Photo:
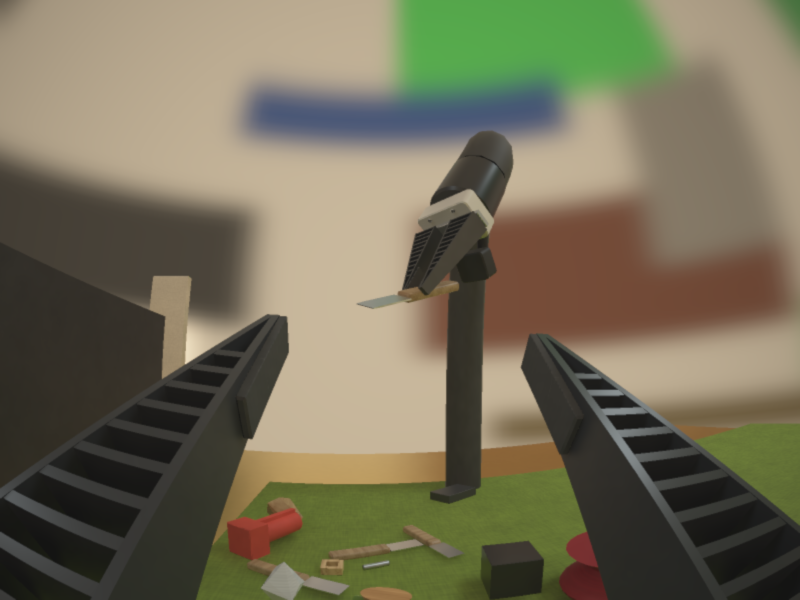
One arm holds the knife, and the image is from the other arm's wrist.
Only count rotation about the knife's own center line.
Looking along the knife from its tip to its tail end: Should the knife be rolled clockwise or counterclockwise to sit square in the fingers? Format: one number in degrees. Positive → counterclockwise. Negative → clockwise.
19
